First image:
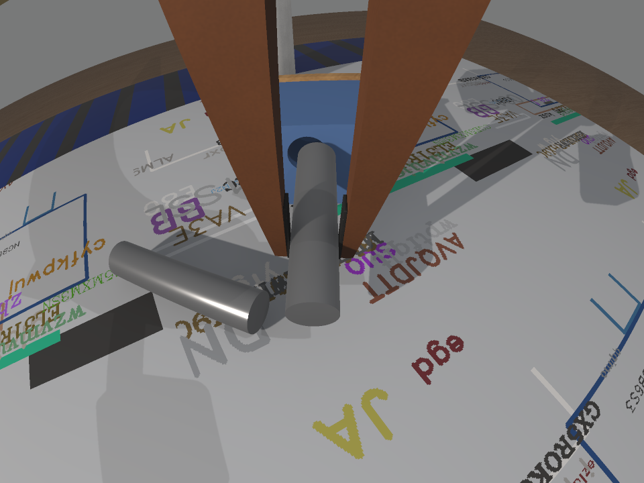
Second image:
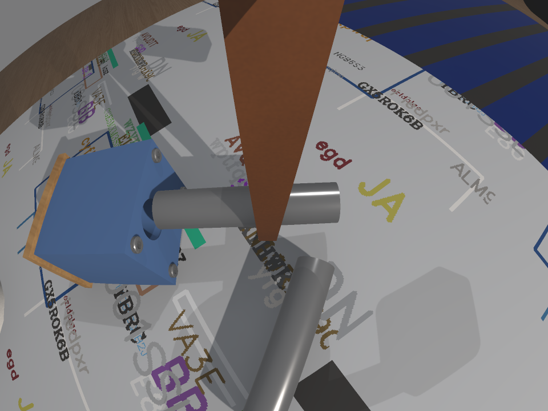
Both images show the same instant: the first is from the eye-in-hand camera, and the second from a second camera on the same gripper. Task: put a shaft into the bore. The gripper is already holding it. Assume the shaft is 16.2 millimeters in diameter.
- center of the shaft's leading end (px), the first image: (316, 157)
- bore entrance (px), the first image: (307, 154)
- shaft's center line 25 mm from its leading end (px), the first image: (315, 198)
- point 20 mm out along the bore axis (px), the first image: (304, 181)
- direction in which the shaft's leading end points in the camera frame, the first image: [0.01, -0.79, 0.61]
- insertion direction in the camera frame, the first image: [0.02, -0.72, 0.69]
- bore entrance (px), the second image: (152, 219)
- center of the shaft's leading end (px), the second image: (160, 210)
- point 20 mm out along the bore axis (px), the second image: (195, 215)
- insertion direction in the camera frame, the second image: [-0.99, 0.09, 0.12]
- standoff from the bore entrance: 3.1 mm
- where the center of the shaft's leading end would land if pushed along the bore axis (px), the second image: (154, 210)
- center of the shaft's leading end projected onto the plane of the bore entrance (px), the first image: (316, 153)
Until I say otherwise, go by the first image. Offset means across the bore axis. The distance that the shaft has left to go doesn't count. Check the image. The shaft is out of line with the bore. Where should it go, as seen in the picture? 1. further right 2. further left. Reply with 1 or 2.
2
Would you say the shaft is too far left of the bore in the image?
No
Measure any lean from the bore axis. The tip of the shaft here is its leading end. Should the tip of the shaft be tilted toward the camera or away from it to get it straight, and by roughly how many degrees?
Away from the camera, 6°
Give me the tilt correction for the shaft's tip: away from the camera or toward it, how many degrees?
Away from the camera, 6°
